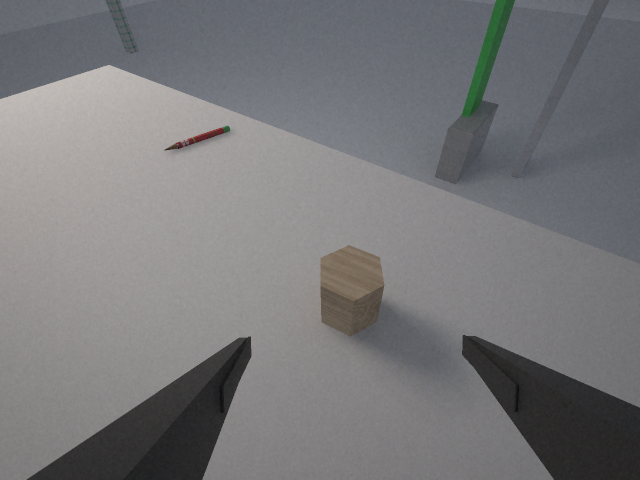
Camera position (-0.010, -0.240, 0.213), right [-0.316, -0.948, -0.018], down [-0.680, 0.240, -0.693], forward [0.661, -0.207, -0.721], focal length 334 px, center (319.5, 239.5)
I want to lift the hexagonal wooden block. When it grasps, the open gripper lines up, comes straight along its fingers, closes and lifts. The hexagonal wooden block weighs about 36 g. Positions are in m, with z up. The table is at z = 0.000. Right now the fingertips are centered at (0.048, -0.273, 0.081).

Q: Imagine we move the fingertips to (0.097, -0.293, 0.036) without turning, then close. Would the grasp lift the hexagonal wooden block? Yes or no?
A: No

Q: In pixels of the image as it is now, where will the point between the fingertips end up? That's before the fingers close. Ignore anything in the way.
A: (351, 299)

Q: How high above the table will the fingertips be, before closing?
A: 0.036 m

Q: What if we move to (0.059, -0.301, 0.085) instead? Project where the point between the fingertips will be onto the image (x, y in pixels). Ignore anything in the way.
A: (406, 301)

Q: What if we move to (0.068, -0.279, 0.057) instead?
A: (350, 327)

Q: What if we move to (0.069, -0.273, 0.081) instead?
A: (339, 306)

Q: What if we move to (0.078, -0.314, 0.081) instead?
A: (408, 268)

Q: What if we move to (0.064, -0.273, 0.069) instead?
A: (342, 327)

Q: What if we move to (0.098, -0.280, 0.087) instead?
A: (333, 249)

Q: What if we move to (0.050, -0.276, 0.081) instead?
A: (362, 340)

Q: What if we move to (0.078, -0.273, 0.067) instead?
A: (332, 306)
